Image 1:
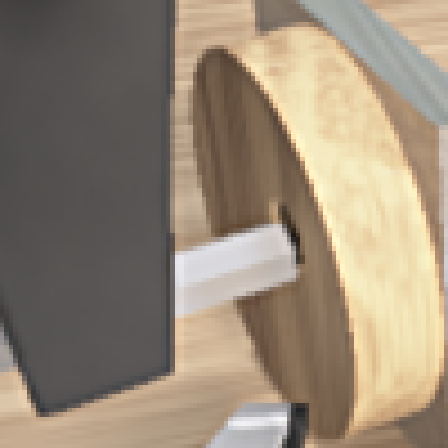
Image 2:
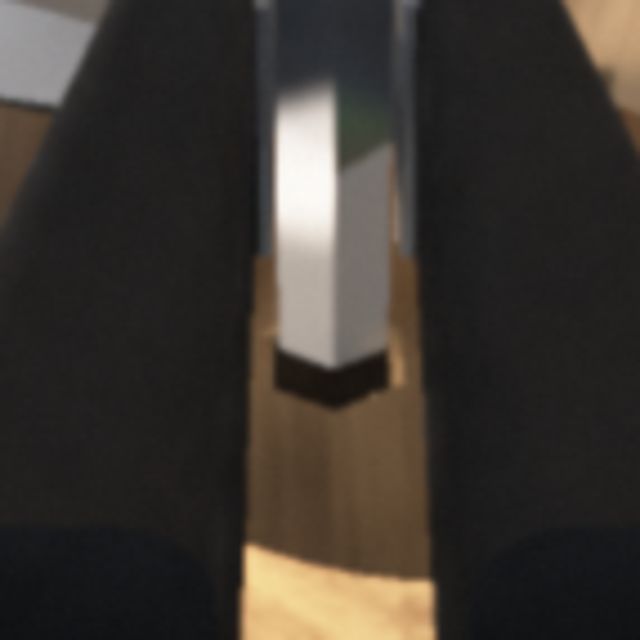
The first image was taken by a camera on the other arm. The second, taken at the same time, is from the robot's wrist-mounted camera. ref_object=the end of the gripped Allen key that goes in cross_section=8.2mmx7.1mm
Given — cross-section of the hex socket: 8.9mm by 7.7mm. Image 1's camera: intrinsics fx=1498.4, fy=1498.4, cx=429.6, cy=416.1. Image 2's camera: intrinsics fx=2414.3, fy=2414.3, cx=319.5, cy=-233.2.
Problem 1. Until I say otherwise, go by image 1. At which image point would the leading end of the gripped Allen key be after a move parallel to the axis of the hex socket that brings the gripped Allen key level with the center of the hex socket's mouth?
[287, 249]
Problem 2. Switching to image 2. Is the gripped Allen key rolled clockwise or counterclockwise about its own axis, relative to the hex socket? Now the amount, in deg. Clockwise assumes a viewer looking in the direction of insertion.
Clockwise, 2.0°
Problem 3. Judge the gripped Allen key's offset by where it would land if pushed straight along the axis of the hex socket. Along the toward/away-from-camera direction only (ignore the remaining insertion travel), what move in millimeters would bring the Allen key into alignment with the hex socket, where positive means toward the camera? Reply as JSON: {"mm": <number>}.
{"mm": 2.2}
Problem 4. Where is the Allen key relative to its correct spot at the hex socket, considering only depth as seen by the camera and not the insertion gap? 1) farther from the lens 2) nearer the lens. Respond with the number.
1
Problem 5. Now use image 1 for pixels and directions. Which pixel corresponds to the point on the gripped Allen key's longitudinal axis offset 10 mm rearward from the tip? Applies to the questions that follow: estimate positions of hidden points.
[211, 273]
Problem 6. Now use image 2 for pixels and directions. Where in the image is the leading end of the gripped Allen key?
[333, 332]
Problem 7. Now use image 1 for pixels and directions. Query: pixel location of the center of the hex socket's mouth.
[286, 235]
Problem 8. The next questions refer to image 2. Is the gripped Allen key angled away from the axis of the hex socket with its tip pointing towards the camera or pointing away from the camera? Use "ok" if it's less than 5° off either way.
ok
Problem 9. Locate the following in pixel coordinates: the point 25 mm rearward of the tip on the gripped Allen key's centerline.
[334, 11]
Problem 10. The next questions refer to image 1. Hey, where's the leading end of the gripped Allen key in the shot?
[286, 250]
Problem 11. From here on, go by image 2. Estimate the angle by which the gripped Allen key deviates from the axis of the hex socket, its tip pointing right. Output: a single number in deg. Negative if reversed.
0.0
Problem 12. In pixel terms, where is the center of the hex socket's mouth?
[332, 357]
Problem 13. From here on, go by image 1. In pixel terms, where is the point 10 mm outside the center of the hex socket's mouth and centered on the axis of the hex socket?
[211, 258]
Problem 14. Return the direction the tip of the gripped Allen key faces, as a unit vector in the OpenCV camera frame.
[0.88, -0.32, 0.34]
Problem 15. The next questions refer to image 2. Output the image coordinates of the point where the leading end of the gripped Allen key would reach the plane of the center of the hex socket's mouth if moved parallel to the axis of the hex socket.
[333, 334]
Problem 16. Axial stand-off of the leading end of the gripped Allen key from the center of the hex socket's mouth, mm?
0.1 mm
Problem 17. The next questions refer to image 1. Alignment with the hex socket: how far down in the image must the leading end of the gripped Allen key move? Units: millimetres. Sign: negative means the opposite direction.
-1.8
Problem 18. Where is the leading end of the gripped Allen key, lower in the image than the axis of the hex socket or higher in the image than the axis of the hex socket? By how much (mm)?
Lower, 1.8 mm
